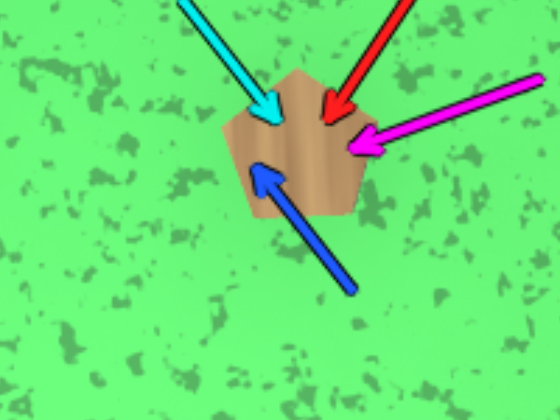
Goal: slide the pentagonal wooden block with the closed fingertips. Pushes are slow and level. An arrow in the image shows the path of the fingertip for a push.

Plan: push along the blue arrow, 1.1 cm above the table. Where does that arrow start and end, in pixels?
From [352, 290] to [256, 168]

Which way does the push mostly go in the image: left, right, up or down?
up

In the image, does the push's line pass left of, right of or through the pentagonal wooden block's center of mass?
Left of it

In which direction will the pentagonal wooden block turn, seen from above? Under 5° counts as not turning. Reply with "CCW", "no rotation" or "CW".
CW
